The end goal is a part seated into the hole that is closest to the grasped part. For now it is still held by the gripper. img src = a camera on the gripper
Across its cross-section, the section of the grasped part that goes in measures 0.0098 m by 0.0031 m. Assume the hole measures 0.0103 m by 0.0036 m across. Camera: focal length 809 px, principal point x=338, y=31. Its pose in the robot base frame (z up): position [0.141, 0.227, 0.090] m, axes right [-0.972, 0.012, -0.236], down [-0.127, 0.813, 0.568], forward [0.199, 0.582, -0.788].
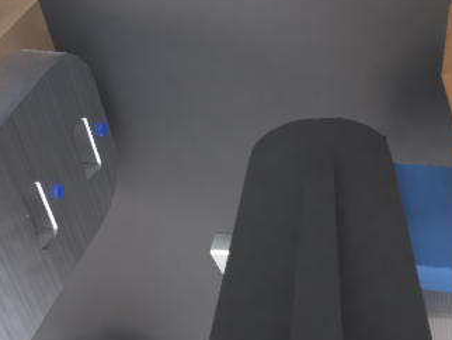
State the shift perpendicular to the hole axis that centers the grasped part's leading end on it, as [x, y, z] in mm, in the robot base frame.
[0.1, -1.6, -1.2]
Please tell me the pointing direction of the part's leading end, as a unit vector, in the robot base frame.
[0.99, 0.10, 0.04]
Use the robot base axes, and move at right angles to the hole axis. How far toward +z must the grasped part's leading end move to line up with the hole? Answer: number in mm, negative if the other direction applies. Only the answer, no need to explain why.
-1.2
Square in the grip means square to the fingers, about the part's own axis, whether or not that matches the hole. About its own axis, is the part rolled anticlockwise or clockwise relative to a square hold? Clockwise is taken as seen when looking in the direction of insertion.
Anticlockwise
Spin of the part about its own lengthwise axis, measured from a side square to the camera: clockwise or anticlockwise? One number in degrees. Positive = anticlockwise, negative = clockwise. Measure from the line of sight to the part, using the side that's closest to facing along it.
-24
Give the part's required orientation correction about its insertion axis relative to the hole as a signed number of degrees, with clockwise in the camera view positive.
14°
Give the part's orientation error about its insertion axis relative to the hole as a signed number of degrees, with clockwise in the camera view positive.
-14°
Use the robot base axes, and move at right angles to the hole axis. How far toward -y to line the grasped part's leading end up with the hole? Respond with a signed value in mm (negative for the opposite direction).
1.6
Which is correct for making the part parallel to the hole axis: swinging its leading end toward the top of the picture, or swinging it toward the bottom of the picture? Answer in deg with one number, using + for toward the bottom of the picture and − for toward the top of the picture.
-3
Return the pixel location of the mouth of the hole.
x=40, y=216
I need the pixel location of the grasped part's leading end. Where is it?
x=222, y=257
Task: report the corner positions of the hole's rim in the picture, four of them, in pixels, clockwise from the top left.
x=37, y=181, x=57, y=231, x=44, y=250, x=23, y=200
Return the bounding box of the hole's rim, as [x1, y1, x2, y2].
[23, 181, 57, 250]
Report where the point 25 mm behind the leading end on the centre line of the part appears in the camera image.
x=407, y=275
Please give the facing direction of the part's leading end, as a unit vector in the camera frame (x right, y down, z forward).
[-0.97, -0.02, 0.23]
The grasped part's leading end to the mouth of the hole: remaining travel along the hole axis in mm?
27.8 mm
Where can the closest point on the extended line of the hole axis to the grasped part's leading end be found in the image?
x=223, y=242
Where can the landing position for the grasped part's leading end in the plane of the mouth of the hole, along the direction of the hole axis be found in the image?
x=39, y=230
